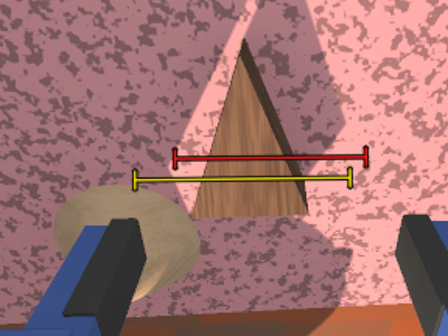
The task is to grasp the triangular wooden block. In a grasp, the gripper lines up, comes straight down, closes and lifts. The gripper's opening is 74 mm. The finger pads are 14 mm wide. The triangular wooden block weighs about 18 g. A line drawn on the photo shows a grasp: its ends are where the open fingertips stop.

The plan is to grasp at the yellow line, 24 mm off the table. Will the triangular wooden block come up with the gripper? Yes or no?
No
